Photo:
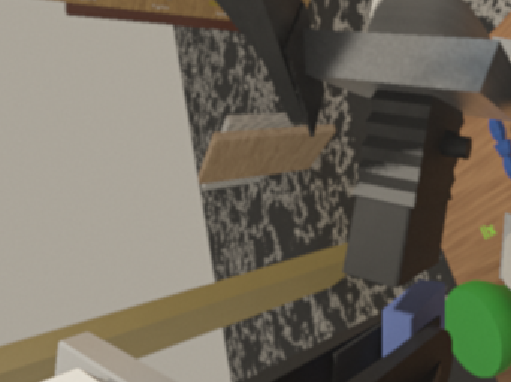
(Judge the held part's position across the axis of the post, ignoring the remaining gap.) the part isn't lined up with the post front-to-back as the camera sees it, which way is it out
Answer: forward, toward the camera

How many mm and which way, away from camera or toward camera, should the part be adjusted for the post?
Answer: 8.2 mm away from the camera.

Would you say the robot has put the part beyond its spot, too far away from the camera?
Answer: No

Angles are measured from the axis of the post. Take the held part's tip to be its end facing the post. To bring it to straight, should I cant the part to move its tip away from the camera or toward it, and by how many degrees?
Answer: Tip away from the camera, 4.8°

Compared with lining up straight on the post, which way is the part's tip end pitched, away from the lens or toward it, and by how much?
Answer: Toward the lens, 4.8°

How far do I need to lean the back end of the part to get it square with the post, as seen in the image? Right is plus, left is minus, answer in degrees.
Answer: -9.4°

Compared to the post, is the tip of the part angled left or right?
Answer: Left.

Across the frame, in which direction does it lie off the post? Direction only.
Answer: left

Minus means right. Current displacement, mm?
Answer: 6.2 mm
